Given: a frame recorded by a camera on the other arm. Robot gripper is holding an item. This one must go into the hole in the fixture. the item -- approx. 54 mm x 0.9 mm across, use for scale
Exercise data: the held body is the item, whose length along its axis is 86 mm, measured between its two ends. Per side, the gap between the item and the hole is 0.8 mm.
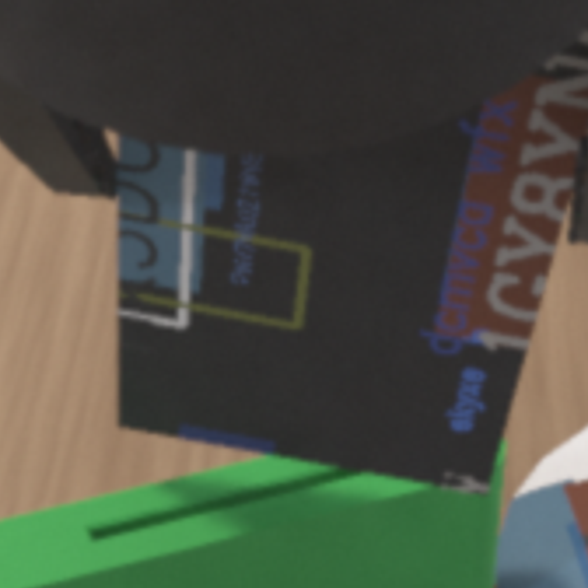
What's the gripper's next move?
Tilt the item's tail end 5 deg to the left and 12 deg further from the camera, pivoting on its leading end. Roll it 29 deg anticlockwise, as seen from its tail end. Shift the item 4 mm to the left. Then slide it straight in.
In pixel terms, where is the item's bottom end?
(303, 460)
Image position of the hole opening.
(277, 487)
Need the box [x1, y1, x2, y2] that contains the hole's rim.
[88, 439, 455, 538]
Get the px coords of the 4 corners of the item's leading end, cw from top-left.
(128, 425), (478, 489), (477, 494), (127, 430)
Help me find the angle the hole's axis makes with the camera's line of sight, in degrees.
48
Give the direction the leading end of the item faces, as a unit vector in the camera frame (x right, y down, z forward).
[-0.14, 0.59, 0.79]
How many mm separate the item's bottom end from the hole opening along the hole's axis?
5 mm
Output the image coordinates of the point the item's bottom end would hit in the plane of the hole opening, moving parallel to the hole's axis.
(303, 487)
